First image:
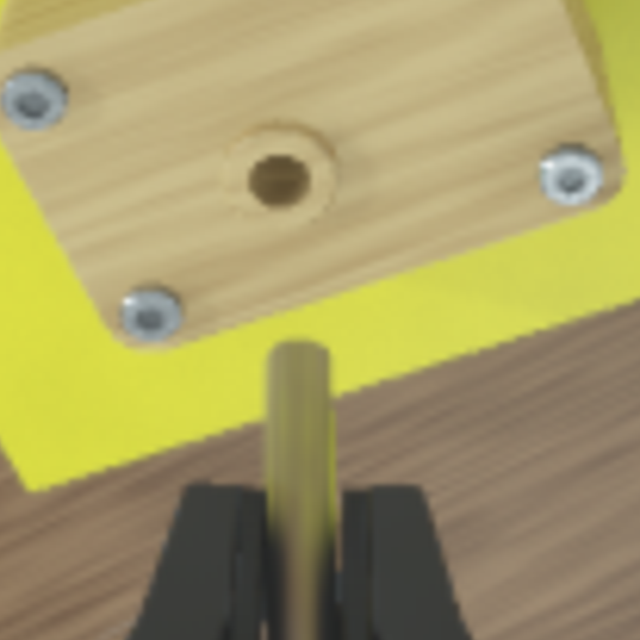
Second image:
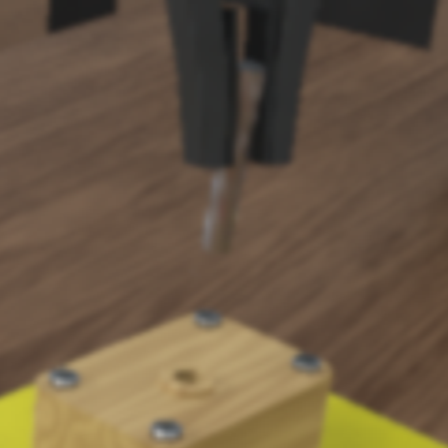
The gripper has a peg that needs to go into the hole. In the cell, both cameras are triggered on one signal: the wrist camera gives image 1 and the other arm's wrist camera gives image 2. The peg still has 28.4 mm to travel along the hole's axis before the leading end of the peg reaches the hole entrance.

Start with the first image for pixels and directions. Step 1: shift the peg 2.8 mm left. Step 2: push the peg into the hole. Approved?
No. Tilt the peg's rear end 3 degrees left and 4 degrees towards the camera, pivoting on its tip. Then make that move, and push it straight in.
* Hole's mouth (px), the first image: (280, 181)
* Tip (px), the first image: (298, 362)
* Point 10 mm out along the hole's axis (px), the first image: (275, 239)
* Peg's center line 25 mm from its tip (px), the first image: (301, 585)
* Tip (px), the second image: (215, 247)
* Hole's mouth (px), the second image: (188, 376)
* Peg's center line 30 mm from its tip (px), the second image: (243, 105)
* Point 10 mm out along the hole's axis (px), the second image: (193, 332)
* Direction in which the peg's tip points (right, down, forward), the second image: [-0.17, 0.87, 0.47]
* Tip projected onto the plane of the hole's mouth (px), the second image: (200, 375)
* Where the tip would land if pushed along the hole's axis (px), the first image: (308, 184)
